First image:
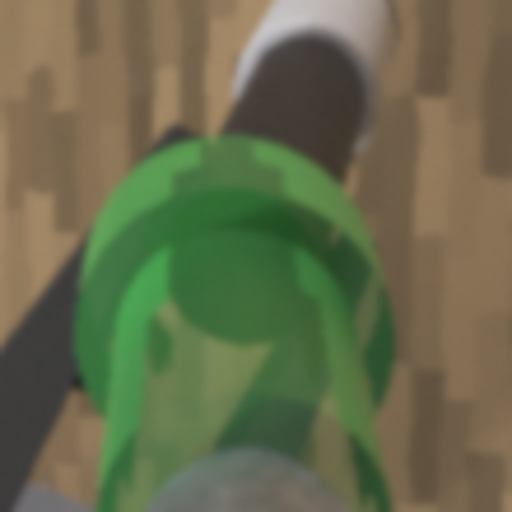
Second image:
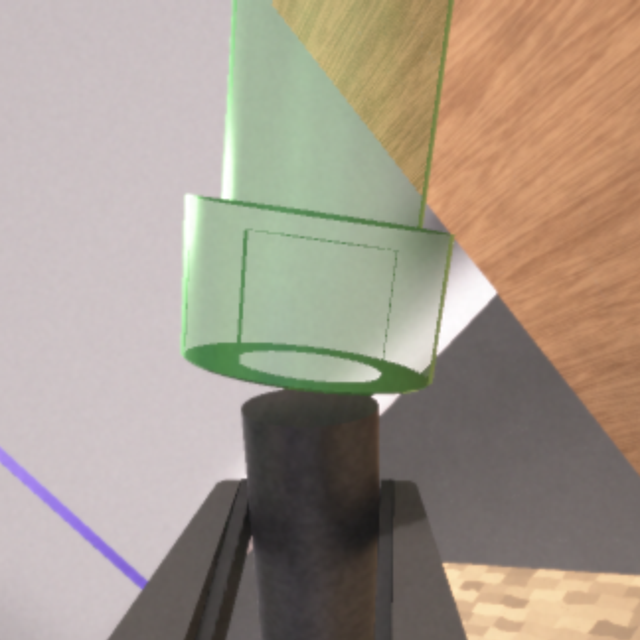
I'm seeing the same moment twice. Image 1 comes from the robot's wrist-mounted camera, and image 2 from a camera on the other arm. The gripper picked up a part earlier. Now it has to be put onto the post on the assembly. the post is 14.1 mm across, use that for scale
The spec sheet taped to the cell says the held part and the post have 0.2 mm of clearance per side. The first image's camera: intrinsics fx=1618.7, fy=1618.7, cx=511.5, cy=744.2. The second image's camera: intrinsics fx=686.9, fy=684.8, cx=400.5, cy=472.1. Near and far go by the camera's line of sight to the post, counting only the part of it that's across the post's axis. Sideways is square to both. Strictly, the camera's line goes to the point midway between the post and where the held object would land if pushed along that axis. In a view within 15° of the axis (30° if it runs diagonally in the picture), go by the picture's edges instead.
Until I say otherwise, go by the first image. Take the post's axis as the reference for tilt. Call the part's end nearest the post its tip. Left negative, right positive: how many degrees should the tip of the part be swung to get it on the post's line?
7.7°
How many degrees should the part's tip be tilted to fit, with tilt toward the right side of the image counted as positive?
7.7°
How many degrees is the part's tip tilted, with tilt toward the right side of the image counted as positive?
-7.7°
